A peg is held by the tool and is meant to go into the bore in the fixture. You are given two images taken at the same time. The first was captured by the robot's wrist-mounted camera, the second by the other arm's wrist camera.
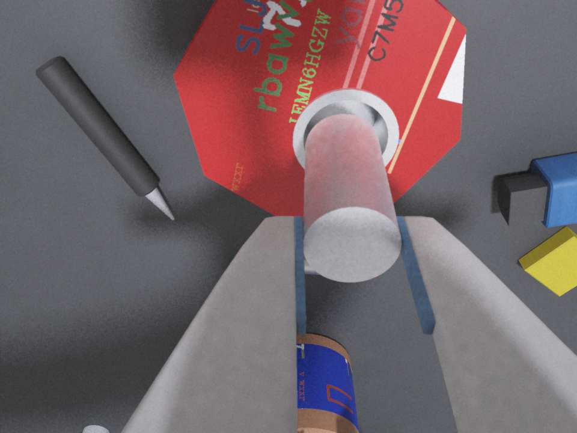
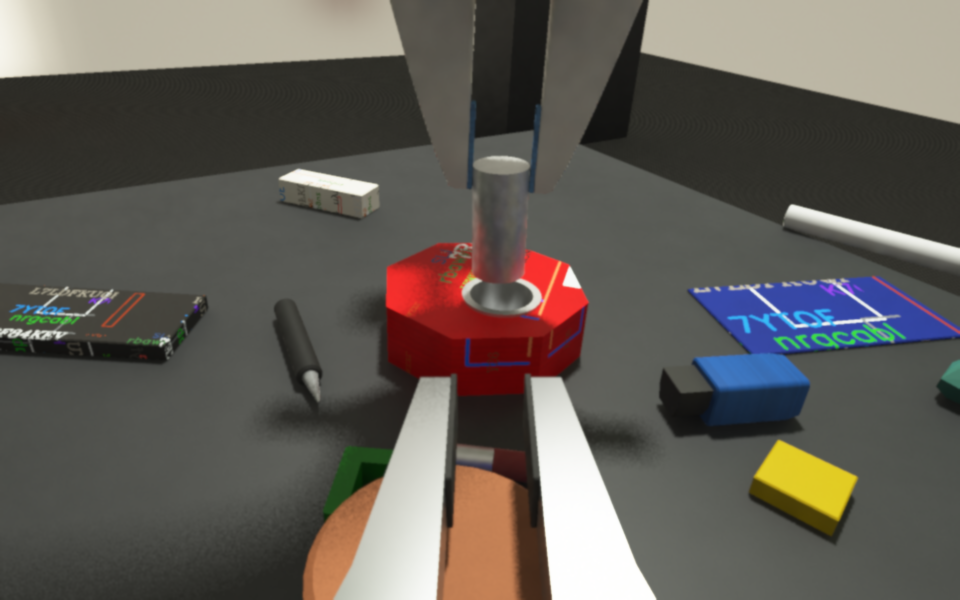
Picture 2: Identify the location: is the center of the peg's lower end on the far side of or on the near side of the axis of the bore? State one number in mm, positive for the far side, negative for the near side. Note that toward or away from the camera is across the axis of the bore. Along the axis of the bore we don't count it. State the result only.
3

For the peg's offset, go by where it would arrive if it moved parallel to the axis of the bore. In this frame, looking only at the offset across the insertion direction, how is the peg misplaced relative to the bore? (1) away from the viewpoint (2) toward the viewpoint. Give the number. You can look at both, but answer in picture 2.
1
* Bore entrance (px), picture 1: (345, 140)
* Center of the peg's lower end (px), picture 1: (342, 147)
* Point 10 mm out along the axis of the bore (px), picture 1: (348, 155)
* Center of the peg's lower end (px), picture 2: (498, 271)
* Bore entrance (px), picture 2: (501, 293)
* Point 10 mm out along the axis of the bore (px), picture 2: (503, 274)
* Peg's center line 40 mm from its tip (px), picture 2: (500, 184)
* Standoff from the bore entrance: 10 mm
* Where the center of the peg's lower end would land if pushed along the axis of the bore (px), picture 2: (496, 290)
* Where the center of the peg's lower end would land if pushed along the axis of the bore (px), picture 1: (339, 133)
